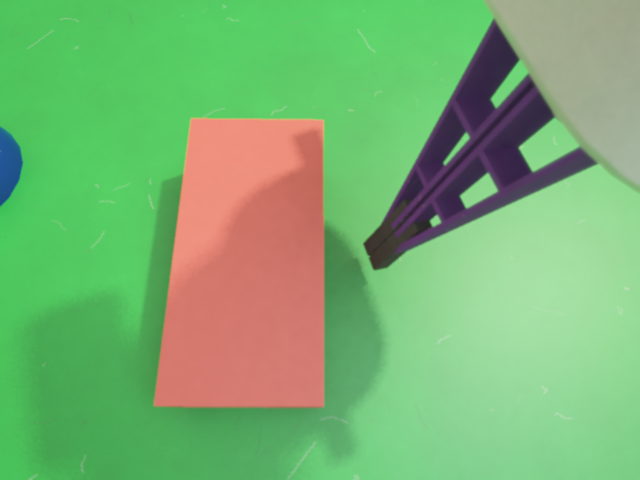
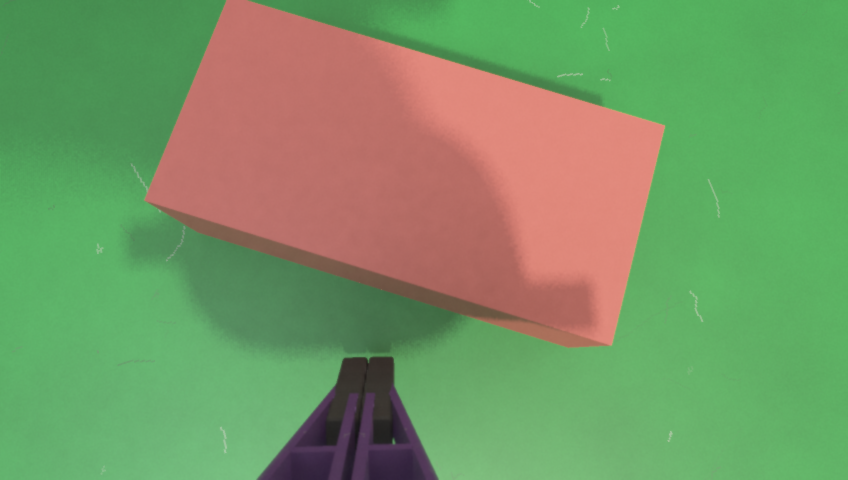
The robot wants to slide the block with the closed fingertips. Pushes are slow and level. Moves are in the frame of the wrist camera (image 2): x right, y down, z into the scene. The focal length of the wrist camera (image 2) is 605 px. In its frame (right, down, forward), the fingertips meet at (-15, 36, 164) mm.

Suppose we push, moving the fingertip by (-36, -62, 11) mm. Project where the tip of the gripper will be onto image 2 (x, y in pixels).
(246, 150)

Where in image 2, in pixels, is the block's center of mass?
(410, 183)

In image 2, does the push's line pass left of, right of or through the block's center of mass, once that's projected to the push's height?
Left of it

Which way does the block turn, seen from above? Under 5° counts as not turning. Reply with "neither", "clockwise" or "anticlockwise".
clockwise
